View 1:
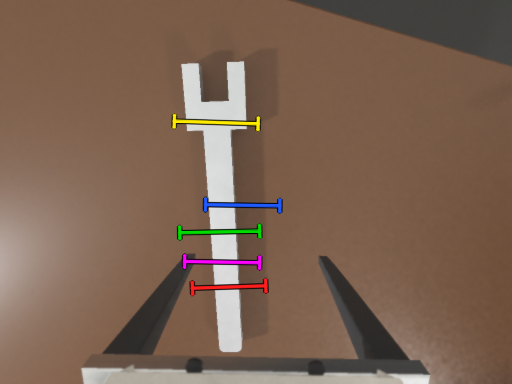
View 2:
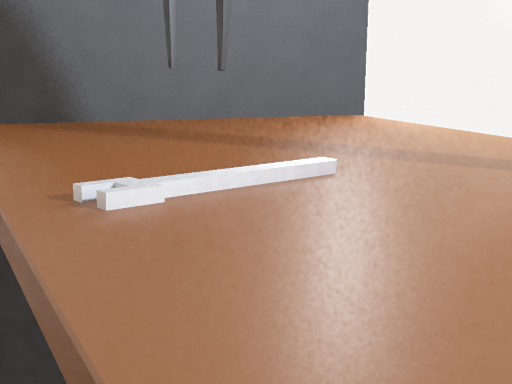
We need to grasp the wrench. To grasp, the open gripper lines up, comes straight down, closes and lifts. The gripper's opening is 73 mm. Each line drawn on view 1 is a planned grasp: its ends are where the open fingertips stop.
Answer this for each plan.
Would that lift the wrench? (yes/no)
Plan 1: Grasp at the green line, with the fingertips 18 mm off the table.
no
